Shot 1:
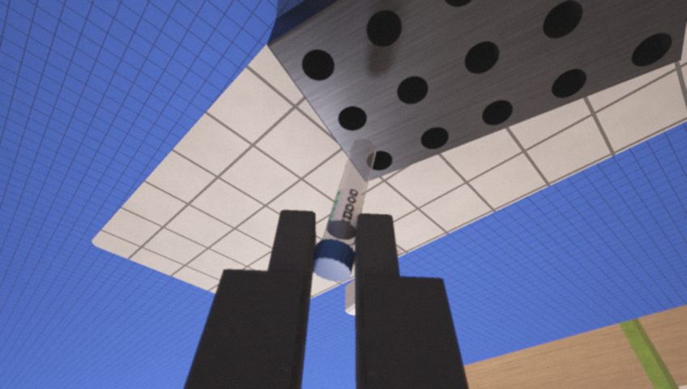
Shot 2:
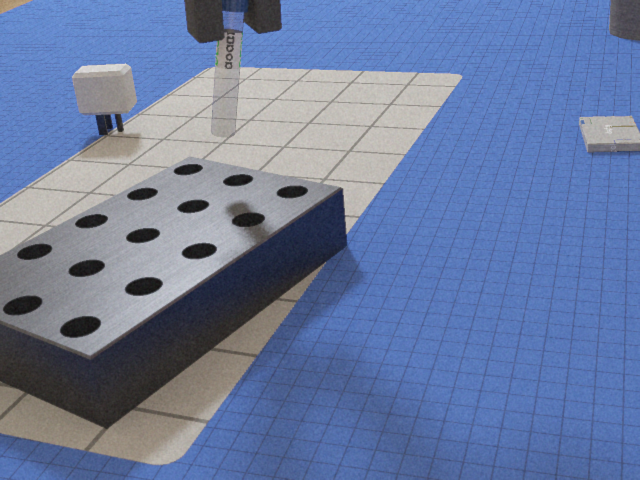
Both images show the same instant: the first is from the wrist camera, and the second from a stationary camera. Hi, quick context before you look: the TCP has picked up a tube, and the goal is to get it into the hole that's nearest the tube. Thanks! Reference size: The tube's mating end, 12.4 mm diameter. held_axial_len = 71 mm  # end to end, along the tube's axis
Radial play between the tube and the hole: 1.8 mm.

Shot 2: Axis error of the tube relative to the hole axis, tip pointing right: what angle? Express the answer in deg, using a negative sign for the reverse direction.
-11.4
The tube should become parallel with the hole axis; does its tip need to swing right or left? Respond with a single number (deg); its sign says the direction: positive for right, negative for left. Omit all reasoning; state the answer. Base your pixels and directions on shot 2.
11.4
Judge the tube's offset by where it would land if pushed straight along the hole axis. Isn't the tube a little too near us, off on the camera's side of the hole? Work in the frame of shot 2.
Yes
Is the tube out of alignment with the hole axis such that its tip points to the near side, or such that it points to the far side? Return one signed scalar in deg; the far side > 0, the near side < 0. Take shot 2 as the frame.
-4.2
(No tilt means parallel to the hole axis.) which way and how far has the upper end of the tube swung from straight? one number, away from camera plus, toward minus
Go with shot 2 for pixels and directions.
+4.2°
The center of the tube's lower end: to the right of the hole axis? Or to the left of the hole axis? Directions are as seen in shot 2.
Left
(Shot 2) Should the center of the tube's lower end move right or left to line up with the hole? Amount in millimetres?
5 mm right
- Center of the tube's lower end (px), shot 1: (364, 148)
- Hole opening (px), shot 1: (352, 118)
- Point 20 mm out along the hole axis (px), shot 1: (353, 141)
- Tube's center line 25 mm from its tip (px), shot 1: (354, 182)
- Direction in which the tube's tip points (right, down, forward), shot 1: [0.21, -0.72, 0.67]
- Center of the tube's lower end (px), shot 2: (222, 134)
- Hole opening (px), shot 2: (238, 180)
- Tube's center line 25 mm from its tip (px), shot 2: (226, 86)
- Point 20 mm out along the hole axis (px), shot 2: (233, 144)
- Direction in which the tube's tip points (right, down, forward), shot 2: [-0.11, 0.93, 0.36]
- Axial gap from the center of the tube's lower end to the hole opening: 27 mm
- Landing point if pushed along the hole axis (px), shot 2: (229, 183)
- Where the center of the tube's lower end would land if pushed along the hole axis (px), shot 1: (362, 116)
